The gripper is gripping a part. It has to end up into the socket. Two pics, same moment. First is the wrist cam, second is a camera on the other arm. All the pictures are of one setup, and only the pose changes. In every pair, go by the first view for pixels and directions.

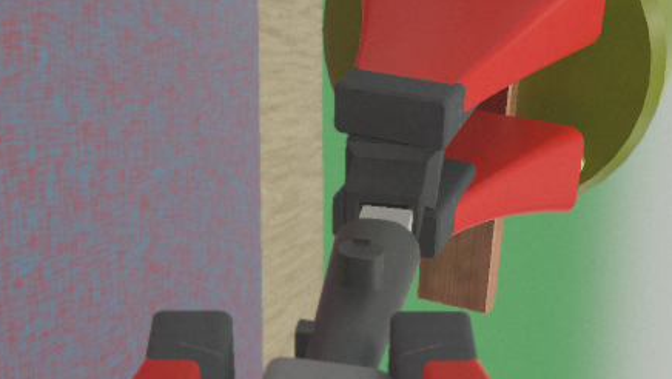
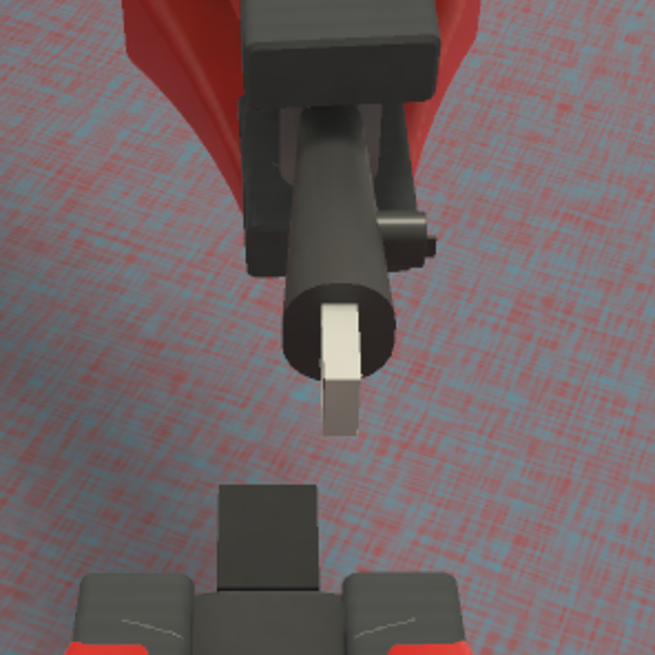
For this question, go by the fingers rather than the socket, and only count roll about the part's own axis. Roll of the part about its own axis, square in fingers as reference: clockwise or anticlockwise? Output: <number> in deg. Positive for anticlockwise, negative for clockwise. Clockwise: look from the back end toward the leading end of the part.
0
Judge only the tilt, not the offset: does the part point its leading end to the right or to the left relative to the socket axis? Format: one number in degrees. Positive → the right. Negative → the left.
+2
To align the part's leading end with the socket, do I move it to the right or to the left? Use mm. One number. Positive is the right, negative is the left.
-0.9
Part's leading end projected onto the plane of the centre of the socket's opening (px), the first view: (396, 178)

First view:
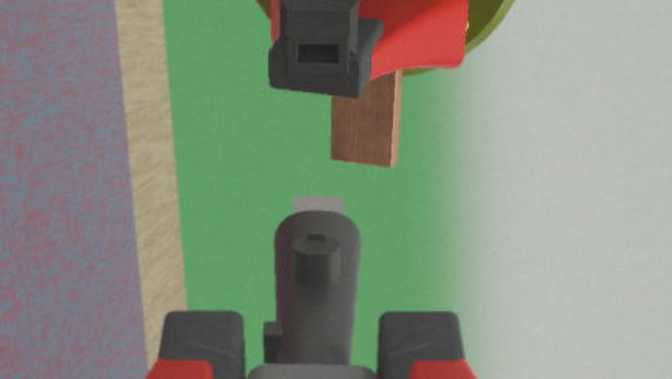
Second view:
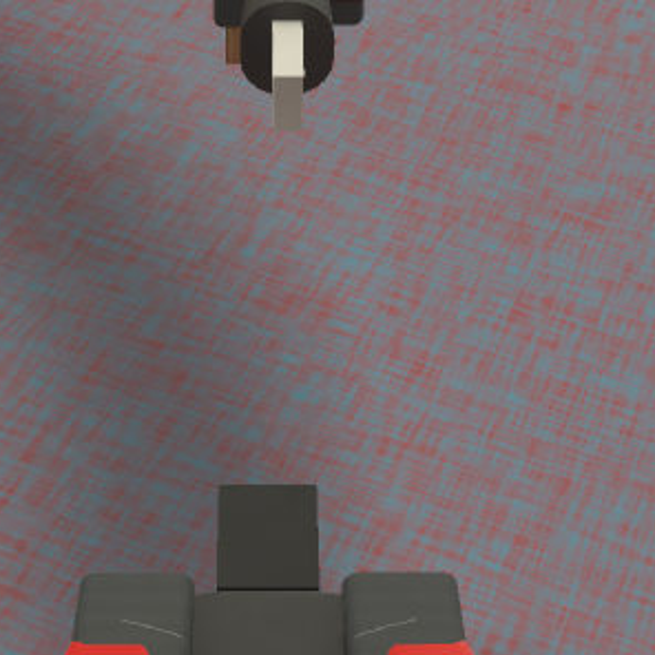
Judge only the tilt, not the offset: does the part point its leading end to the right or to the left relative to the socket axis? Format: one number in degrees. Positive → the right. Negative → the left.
0
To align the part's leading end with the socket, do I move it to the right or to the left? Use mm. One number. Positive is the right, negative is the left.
-1.0
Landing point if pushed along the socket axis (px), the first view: (323, 43)

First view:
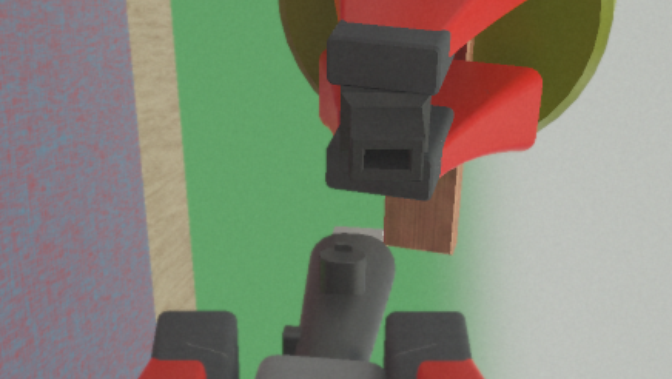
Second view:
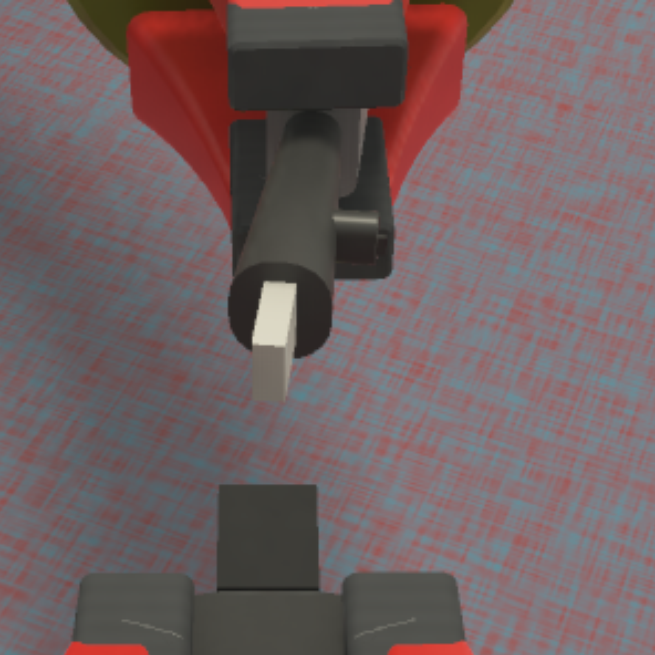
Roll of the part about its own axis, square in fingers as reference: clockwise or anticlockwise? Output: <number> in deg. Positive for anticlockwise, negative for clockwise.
-1
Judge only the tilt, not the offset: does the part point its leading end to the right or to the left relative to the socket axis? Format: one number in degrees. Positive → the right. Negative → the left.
+6
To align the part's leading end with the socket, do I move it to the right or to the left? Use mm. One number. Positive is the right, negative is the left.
+4.3
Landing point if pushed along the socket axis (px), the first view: (357, 159)
